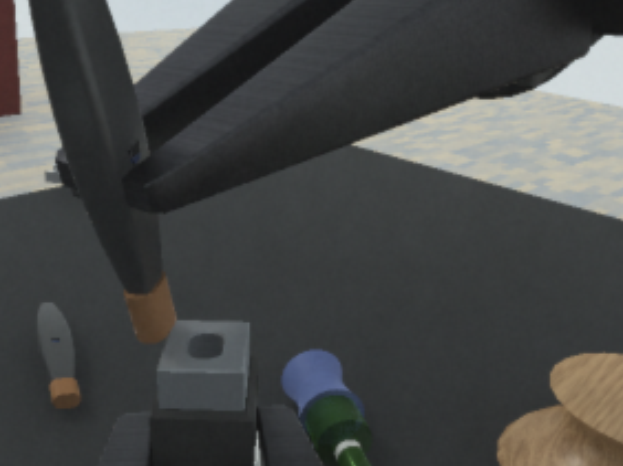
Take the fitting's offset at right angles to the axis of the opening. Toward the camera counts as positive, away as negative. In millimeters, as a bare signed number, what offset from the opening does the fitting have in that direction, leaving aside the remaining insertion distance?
-4.6

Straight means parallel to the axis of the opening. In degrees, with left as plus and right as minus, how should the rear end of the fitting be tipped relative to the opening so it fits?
-9°

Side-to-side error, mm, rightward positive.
-8.4 mm

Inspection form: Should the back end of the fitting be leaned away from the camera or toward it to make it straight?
The back end should be leaned 8° away from the camera.

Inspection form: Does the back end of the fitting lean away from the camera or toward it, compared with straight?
The back end leans 8° toward the camera.

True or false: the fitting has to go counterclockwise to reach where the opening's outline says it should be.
True.

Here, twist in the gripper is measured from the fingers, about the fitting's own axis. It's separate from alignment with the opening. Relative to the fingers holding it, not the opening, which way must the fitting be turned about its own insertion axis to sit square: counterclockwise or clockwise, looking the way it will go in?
Clockwise

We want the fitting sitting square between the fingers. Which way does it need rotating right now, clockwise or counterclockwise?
It needs rotating clockwise, by 22°.

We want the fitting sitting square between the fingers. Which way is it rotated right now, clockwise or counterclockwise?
Right now it's rotated counterclockwise, by 22°.
